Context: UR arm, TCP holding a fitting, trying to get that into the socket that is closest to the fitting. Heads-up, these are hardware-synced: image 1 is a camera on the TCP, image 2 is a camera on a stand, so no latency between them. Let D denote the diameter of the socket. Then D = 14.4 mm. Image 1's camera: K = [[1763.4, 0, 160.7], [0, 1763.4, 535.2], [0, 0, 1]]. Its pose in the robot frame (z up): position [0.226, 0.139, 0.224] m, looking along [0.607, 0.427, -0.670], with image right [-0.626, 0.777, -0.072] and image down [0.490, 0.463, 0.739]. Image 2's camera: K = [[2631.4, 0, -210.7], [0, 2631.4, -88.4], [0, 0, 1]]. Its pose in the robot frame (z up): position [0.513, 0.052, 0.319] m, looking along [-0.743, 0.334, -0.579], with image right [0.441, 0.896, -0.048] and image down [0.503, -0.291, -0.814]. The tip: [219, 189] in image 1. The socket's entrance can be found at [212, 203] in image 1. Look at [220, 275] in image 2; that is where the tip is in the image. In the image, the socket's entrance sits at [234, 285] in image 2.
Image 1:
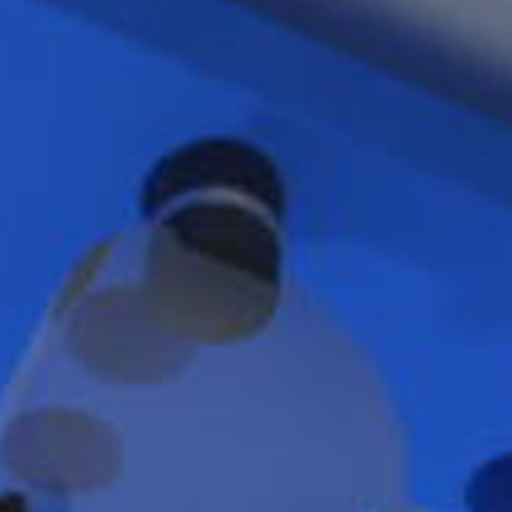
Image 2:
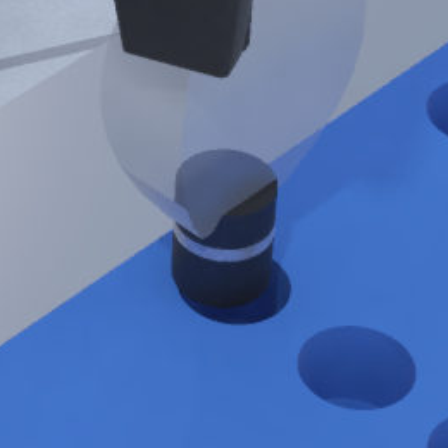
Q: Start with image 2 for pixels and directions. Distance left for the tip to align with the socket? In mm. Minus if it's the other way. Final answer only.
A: -1.8

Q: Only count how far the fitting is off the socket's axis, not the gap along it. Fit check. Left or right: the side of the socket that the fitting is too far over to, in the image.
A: Left

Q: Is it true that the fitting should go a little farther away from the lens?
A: No

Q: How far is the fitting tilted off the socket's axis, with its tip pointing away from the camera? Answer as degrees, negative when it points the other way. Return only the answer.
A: 0
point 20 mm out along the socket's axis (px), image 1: [200, 337]
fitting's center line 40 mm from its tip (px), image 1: [195, 482]
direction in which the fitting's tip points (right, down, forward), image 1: [0.07, -0.74, 0.67]
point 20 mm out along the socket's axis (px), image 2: [242, 166]
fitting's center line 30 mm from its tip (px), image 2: [232, 94]
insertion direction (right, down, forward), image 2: [0.05, 0.81, 0.58]
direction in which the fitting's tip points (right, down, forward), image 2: [0.05, 0.81, 0.58]
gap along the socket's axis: 0.4 mm
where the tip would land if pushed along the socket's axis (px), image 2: [220, 277]
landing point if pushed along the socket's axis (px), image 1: [219, 187]
